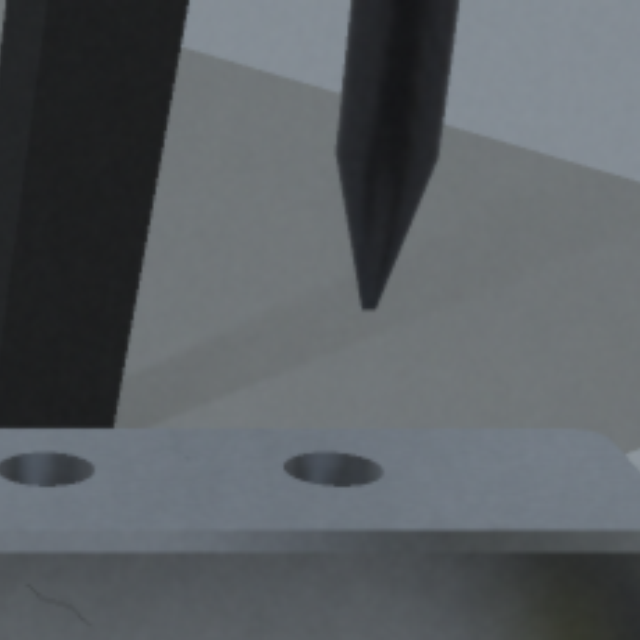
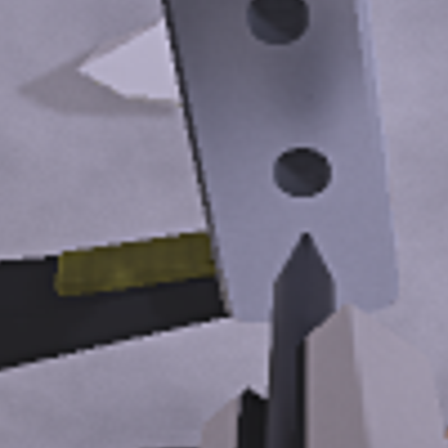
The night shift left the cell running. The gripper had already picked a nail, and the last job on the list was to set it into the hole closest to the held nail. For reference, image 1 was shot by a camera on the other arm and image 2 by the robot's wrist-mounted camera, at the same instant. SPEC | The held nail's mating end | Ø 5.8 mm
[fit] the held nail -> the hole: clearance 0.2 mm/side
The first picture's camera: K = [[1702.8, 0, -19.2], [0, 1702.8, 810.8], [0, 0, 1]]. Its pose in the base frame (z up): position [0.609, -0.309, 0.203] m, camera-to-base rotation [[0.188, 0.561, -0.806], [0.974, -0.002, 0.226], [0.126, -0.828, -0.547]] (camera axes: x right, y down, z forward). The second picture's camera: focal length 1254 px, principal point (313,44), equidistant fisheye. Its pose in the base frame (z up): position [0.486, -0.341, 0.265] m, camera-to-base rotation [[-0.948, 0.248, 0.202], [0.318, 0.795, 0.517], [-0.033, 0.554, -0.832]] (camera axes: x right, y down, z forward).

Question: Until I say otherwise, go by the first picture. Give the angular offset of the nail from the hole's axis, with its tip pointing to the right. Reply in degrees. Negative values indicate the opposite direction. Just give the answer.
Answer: -0.1
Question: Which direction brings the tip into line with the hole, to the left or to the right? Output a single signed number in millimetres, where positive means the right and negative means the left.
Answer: -1
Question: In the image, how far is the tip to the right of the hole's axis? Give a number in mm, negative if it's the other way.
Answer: 1
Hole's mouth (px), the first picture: (333,468)
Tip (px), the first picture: (368,308)
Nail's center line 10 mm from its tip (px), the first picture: (389,129)
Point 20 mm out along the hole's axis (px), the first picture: (371,126)
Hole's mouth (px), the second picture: (302,173)
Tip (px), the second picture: (306,235)
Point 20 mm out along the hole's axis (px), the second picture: (298,291)
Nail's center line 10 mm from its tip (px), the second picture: (304,298)
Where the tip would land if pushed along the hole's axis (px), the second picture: (307,181)
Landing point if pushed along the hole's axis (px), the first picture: (350,466)
